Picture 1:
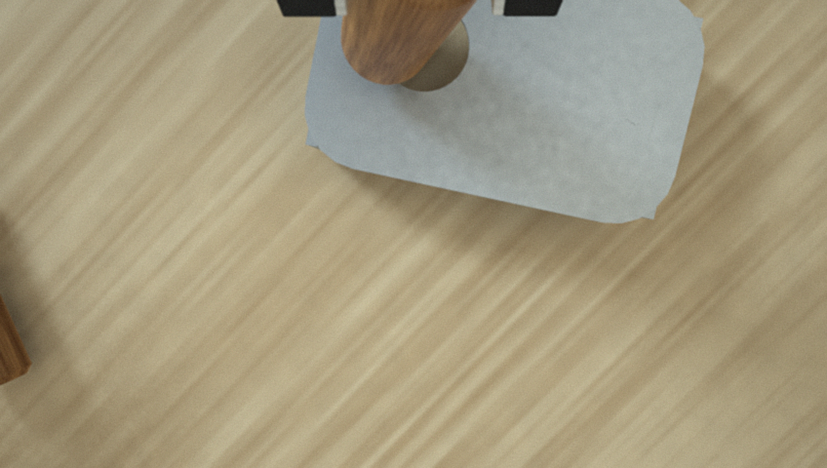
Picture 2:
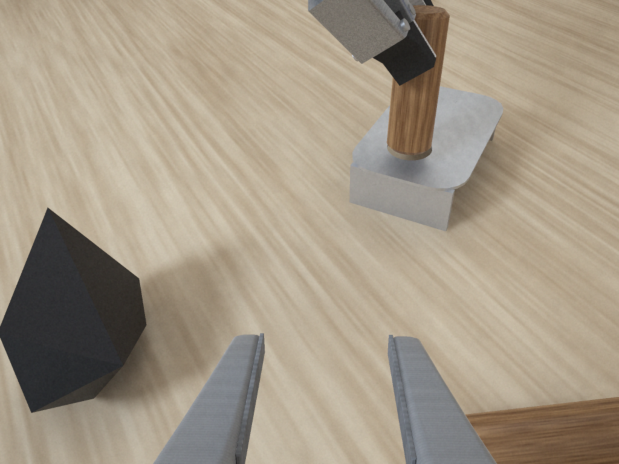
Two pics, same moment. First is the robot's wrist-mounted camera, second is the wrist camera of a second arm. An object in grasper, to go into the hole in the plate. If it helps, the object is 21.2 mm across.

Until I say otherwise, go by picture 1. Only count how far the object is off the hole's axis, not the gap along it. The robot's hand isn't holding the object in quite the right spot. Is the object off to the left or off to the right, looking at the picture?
It's off to the left.
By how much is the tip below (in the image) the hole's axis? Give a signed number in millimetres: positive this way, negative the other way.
0.3
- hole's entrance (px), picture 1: (424, 45)
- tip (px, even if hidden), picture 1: (385, 40)
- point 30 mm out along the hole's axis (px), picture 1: (425, 9)
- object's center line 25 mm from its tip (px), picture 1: (399, 8)
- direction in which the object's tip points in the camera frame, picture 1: [-0.15, -0.07, 0.99]
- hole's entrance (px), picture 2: (409, 147)
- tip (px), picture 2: (408, 147)
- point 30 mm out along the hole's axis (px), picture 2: (415, 92)
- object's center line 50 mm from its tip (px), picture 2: (421, 39)
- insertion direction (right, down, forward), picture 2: [0.03, 0.74, 0.67]
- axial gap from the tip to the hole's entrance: 6.3 mm
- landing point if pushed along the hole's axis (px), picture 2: (407, 158)
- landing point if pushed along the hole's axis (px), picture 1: (386, 47)
